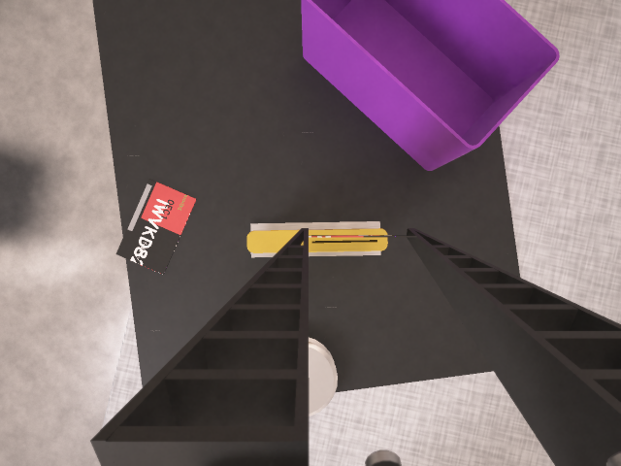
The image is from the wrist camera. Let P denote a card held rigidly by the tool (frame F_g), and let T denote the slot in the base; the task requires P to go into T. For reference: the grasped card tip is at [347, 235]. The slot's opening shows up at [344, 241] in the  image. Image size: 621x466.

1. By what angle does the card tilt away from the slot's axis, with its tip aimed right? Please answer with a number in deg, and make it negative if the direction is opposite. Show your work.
Tip at [347, 235]
50 mm back along its center line: [354, 235]
If it were straight, that would be at [357, 235]
The difference has a component of 3.9 px left
At about 1.59 px/mm, that's 3.9 / 1.59 = 2.5 mm
Its back end leans asin(2.5 / 50) = 3° that way, so its tip points right
Answer: 3

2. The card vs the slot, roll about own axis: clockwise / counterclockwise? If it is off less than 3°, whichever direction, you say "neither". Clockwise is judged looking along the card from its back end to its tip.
neither

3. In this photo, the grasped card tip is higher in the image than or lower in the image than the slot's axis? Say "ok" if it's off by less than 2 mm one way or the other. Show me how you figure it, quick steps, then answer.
Tip at [347, 235], slot at [344, 241]
Gap along the axis ≈ 9.3 mm
Pushed straight in, it lands at [345, 235]
Its miss has a component of 6.2 px toward the top of the picture
Scale that way ≈ 1.2 px/mm
Offset = 6.2 / 1.2 = 5.2 mm
Answer: higher
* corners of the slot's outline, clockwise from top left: [312, 241], [376, 239], [376, 242], [312, 243]
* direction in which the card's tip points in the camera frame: [0.05, 0.01, 1.00]
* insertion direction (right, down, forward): [0.00, 0.01, 1.00]
